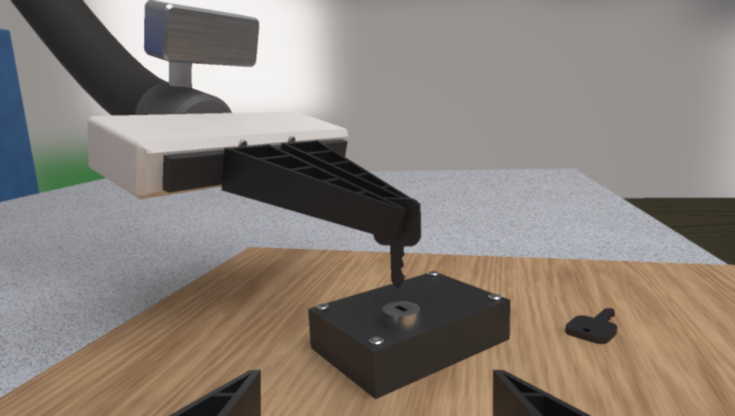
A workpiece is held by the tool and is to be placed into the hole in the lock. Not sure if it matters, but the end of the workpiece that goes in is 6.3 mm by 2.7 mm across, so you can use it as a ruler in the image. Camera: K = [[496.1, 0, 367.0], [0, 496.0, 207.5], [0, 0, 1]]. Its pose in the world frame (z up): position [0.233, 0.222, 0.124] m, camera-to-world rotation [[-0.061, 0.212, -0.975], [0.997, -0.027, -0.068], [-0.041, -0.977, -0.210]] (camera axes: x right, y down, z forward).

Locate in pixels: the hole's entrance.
(401,308)

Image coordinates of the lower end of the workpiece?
(398,286)

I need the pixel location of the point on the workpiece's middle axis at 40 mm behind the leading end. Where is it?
(396,201)

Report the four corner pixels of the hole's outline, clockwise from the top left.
(393,307), (399,305), (408,309), (403,311)

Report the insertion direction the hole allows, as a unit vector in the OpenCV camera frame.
[0.04, 0.98, 0.21]

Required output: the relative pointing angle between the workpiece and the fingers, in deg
75°

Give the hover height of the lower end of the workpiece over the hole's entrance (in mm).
10.3 mm

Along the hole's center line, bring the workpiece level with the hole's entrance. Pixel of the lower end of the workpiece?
(399,307)

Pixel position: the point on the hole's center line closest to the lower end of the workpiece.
(400,287)

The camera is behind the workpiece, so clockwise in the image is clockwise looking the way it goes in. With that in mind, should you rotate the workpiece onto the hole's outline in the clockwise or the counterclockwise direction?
Rotate it in the clockwise direction.

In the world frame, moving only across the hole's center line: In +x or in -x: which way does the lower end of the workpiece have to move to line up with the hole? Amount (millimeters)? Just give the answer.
+x, 1.1 mm

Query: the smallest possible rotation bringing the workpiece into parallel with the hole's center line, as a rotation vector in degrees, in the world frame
[0, 2, 0]

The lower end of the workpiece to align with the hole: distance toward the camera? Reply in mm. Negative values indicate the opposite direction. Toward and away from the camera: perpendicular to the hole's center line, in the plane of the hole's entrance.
+1.2

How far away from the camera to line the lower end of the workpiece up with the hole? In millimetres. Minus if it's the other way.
-1.2

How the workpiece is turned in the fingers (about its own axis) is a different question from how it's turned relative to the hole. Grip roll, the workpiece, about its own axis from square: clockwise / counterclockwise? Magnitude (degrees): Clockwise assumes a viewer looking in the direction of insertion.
Unclear from this view: probably between 11° counterclockwise and 46° counterclockwise. I'd look again from closer, or from another side.
